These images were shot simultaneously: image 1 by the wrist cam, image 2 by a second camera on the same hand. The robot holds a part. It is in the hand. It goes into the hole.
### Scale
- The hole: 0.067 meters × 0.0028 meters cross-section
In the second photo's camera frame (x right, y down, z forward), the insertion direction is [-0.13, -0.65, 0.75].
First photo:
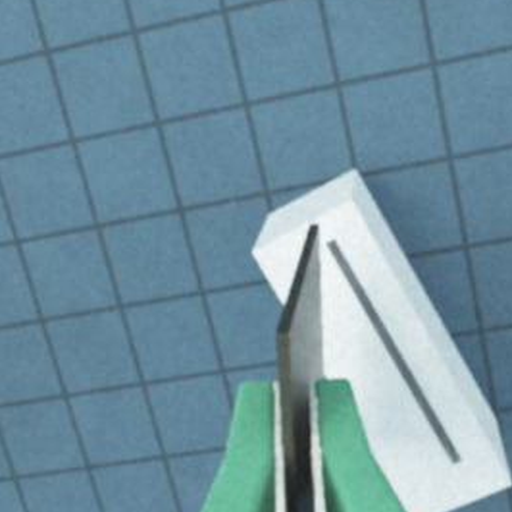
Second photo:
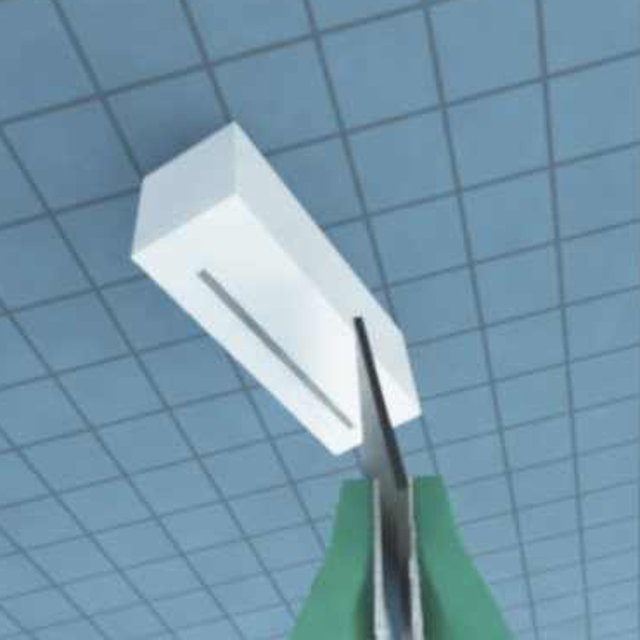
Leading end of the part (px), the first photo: (319, 359)
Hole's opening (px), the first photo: (395, 354)
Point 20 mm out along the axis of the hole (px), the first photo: (397, 393)
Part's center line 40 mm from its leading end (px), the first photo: (296, 471)
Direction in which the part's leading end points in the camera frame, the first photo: [0.16, -0.35, 0.92]
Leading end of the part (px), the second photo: (365, 427)
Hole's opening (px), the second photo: (284, 358)
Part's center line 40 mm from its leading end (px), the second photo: (397, 567)
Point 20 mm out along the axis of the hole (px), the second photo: (289, 417)
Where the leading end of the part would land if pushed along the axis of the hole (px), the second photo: (355, 371)
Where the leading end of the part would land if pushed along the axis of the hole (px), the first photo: (324, 325)
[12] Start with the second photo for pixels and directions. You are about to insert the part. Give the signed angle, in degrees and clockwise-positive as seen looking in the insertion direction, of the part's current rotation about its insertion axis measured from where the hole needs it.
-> +28°
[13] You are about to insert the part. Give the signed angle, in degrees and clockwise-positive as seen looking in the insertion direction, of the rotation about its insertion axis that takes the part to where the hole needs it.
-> -28°
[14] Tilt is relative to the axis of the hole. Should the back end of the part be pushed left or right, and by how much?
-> Left, 2°
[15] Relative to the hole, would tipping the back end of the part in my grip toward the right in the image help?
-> No
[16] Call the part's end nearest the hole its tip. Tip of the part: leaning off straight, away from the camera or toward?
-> Away
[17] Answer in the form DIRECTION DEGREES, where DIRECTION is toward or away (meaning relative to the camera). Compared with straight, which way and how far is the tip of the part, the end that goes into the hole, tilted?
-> away 4
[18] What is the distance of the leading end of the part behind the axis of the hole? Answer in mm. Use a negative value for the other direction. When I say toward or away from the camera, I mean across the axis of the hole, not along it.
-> +7.8
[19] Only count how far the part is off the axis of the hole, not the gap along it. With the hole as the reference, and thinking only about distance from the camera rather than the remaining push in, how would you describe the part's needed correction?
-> Closer to the camera
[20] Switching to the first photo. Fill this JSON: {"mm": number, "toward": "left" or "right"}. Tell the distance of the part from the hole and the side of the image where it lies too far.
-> {"mm": 17.9, "toward": "left"}
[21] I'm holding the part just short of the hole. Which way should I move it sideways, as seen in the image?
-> Right.
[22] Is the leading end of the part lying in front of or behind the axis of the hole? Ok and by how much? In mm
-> In front, 6.6 mm
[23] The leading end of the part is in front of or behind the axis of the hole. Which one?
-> In front
